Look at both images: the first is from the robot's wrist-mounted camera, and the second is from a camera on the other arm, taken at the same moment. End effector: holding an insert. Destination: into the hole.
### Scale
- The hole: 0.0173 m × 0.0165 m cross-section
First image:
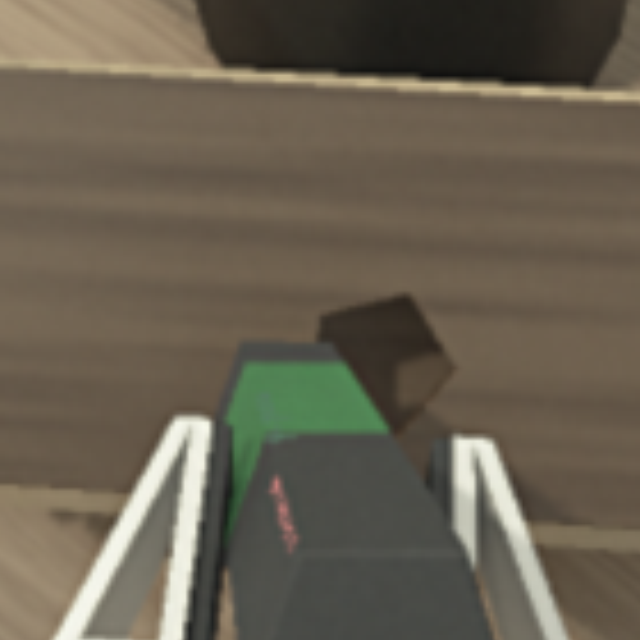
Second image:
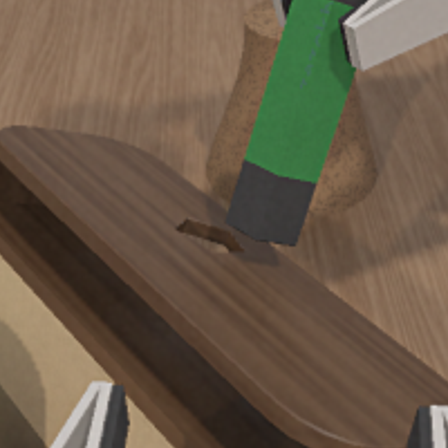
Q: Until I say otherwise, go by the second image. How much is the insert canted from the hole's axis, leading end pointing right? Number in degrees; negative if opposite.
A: 4
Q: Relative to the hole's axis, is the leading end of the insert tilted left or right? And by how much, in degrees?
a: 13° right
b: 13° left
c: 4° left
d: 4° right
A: d
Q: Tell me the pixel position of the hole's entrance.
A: [210, 235]
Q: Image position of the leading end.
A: [261, 232]
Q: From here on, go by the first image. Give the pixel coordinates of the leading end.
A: [284, 402]
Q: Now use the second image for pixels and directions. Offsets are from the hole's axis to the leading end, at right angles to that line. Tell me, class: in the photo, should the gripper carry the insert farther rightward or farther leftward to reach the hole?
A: It should carry it farther leftward.
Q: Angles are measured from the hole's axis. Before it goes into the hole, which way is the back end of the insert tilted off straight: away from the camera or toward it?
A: The back end is tilted 4° away from the camera.
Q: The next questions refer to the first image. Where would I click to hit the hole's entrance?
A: [379, 365]
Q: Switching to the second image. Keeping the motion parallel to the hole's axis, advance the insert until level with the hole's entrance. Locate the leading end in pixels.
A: [250, 258]
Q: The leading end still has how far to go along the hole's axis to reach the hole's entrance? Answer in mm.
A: 6.7 mm
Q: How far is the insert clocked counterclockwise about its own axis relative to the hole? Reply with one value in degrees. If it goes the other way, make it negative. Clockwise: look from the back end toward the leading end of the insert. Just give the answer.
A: -15
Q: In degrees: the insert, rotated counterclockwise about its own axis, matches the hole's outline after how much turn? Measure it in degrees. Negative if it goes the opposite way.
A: 15
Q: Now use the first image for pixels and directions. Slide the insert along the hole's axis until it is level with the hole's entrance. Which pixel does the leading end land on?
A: [285, 392]
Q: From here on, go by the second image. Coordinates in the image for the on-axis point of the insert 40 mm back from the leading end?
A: [320, 51]
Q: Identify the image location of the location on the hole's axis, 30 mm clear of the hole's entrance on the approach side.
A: [257, 112]
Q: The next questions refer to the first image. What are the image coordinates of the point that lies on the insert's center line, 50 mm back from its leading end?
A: [326, 517]
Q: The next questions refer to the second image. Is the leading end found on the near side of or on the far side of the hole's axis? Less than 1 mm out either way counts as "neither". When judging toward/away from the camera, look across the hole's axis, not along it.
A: Near side
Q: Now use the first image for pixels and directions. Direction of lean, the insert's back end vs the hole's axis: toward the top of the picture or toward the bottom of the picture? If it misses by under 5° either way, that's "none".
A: none
